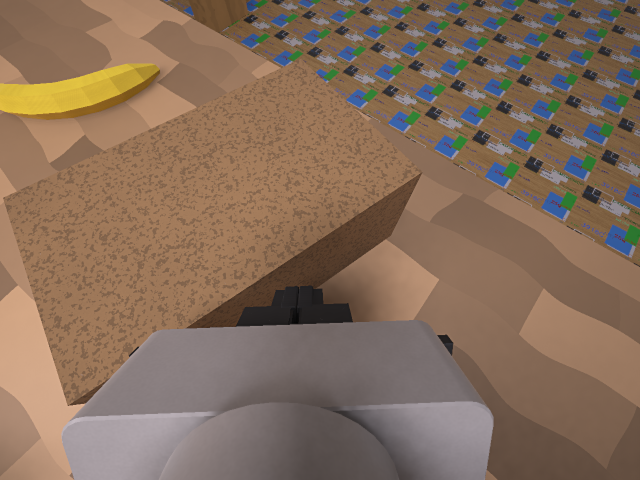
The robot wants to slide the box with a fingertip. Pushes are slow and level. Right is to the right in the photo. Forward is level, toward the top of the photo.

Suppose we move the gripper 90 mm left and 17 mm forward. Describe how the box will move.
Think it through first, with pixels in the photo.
The push goes from (300, 309) to (135, 277).
In the photo, it goes mostly left.
The center of mass is at (236, 220). Projected to the push's height, it's at (223, 197).
The push's line passes below the center of mass.
Pushing left, below the center of mass, turns it clockwise.
Answer: It slides, and turns clockwise by about 25° (seen from above).

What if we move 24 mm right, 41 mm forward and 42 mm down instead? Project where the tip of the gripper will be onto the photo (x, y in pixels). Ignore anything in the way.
(340, 261)

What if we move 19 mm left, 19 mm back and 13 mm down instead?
(265, 349)
